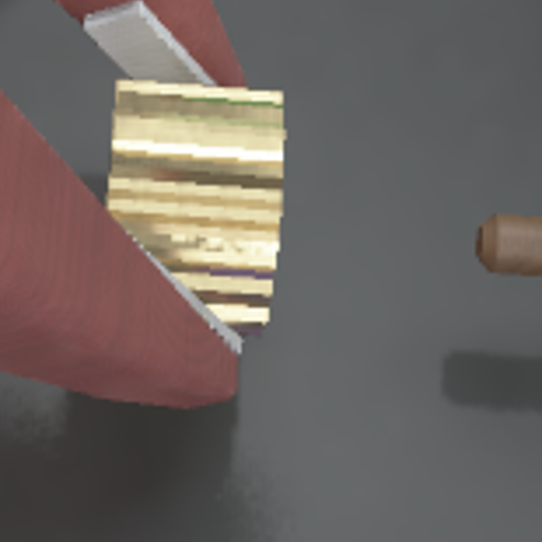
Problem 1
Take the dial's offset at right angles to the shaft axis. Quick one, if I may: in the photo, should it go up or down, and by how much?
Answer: Down, 1.3 mm
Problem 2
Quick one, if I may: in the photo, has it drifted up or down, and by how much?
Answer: Up, 1.3 mm
